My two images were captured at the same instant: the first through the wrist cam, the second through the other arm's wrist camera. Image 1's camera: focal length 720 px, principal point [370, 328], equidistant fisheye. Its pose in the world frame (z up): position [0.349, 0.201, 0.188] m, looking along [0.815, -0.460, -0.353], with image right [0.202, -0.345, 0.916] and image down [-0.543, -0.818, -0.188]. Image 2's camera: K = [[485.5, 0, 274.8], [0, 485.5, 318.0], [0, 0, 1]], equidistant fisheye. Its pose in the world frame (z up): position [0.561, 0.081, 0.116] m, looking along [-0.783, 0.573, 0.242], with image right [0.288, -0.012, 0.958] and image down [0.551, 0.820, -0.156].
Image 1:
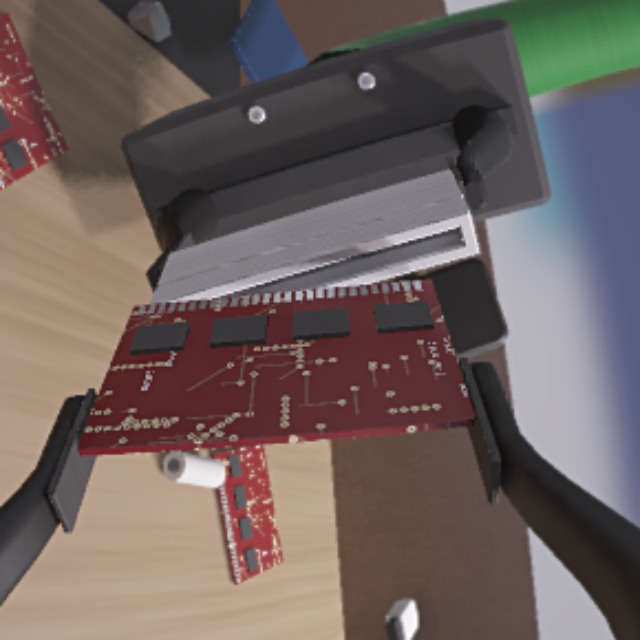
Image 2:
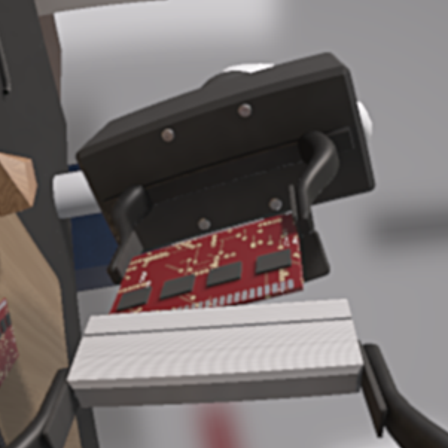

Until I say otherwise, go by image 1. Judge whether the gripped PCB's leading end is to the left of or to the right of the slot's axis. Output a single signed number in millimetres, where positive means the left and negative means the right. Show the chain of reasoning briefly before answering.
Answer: Leading end at [280, 295], slot at [310, 279]
Gap along the axis ≈ 2.9 mm
Pushed straight in, it lands at [281, 287]
Its miss has a component of 28.8 px to the left
Scale that way ≈ 5.24 px/mm
Offset = 28.8 / 5.24 = 5.5 mm
Answer: +5.5
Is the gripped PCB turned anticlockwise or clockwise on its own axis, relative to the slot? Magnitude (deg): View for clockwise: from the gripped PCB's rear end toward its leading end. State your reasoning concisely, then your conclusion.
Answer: Across its leading end, its midline runs from [139, 308] to [426, 282]
Matched to the slot, that would run from [149, 335] to [422, 253]
So it's rolled about 13° clockwise
Answer: 13° clockwise
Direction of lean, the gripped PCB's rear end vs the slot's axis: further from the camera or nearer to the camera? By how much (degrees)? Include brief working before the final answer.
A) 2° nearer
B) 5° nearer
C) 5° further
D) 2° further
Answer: If it were straight, the gripped PCB would be seen about 30° from end-on
It's seen about 28° from end-on
Its rear end leans 30 - 28 = 2° nearer to the camera, so its leading end points further from the camera
Answer: A
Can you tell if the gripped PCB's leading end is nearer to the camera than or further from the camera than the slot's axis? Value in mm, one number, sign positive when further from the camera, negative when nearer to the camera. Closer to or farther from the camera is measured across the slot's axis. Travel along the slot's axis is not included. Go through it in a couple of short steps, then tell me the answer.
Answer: Image 1: leading end at [280, 295], slot at [310, 279]
Image 2: leading end at [194, 315], slot at [217, 321]
Let g be the gap along the axis, d the offset away from image 1's camera, and s the offset to the right in image 1
s ≈ -5.5 mm
In image 1 it looks 3.1 mm out along the axis: 0.48 g + 0.87 d + 0.04 s = 3.1
In image 2 it looks -5.8 mm across the axis (right is positive): -0.55 d + 0.84 s = -5.8
Solving: g = 3.0 mm, d = 2.1 mm
Answer: +2.1
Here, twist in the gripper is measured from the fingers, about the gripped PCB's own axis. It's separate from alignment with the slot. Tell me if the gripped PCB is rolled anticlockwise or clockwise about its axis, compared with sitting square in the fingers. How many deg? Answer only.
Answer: 0°
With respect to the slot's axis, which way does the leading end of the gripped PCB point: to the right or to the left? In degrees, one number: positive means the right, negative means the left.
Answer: -1
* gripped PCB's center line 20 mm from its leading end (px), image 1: [276, 353]
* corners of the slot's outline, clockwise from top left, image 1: [166, 313], [459, 228], [463, 245], [174, 328]
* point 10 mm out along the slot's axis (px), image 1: [310, 306]
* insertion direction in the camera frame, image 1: [-0.06, -0.54, 0.84]
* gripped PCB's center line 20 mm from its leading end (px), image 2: [203, 273]
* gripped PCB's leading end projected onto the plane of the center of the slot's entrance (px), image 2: [193, 322]
